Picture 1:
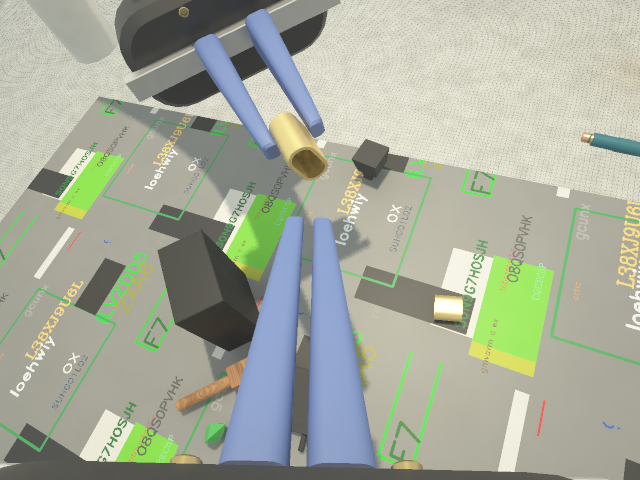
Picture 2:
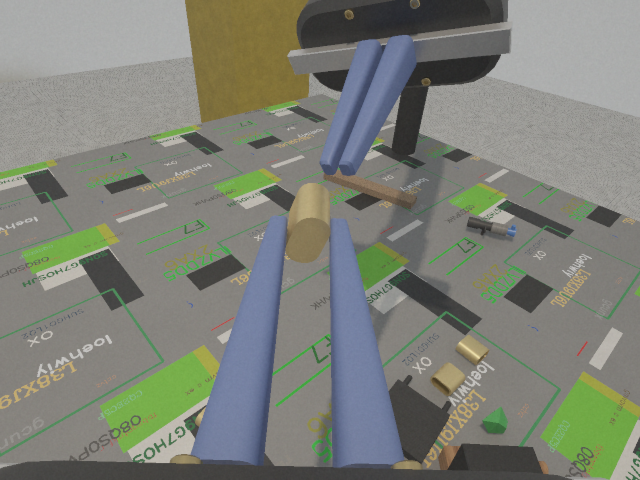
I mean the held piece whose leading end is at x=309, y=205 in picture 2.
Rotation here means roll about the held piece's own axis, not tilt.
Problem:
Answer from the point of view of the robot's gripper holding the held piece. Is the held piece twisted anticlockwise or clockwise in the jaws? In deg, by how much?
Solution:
Clockwise, 19°
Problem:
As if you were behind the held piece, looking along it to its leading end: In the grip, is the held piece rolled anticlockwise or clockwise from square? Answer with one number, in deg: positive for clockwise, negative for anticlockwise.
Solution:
19
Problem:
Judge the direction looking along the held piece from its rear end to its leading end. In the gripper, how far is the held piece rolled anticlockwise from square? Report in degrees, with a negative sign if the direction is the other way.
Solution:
-19
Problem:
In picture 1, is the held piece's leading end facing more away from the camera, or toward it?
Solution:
Toward
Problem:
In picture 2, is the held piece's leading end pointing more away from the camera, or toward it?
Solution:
Away
